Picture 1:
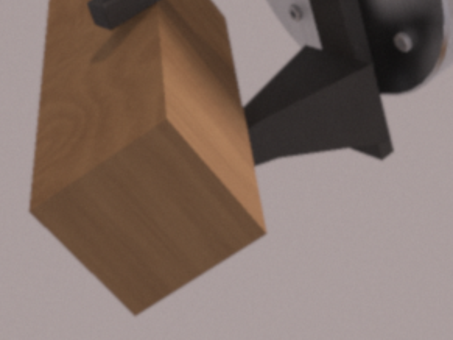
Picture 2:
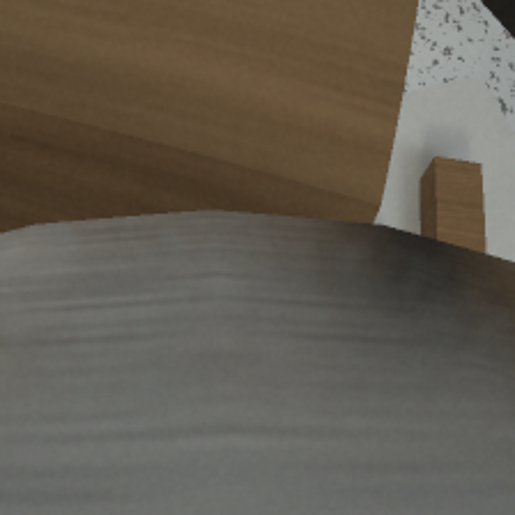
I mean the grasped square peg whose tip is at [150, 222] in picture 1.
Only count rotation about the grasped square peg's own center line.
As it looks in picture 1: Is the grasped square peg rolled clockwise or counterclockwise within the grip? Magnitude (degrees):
19° counterclockwise

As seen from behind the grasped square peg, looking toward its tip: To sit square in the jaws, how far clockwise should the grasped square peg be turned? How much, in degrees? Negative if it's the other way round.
-19
